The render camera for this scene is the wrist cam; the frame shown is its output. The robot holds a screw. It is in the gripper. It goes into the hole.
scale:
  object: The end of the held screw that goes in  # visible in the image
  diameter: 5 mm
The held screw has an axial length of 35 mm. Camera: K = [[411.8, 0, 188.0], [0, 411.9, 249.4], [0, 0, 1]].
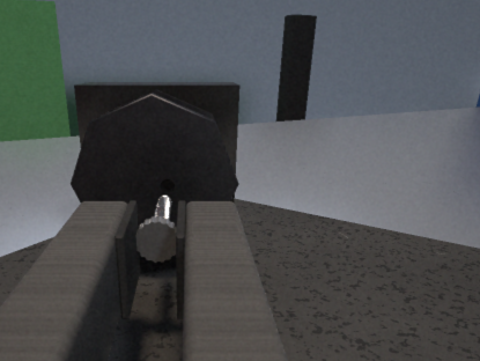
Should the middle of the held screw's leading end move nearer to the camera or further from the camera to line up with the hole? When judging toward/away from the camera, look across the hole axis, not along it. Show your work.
Tip at [164, 202], hole at [167, 186]
Gap along the axis ≈ 11.4 mm
Pushed straight in, it lands at [166, 192]
Its miss has a component of 6.6 px further from the camera
Scale that way ≈ 2.62 px/mm
Offset = 6.6 / 2.62 = 2.5 mm
Final answer: nearer
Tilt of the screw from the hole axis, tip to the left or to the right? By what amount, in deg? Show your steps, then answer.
Tip at [164, 202]
30 mm back along its center line: [158, 235]
If it were straight, that would be at [158, 235]
The difference has a component of 0.3 px to the left
At about 3.6 px/mm, that's 0.3 / 3.6 = 0.1 mm
Its back end leans asin(0.1 / 30) = 0° that way
Final answer: 0°
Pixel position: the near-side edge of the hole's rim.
[168, 179]
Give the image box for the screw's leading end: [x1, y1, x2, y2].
[157, 195, 171, 208]
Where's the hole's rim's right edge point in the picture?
[174, 187]
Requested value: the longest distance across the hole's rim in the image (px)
15
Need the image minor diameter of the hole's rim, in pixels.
14
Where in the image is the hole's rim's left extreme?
[160, 185]
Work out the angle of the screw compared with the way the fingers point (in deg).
0
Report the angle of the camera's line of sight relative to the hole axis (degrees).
16
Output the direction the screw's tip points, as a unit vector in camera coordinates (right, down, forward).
[0.01, -0.42, 0.91]
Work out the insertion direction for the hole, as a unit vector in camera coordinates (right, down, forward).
[0.00, -0.41, 0.91]
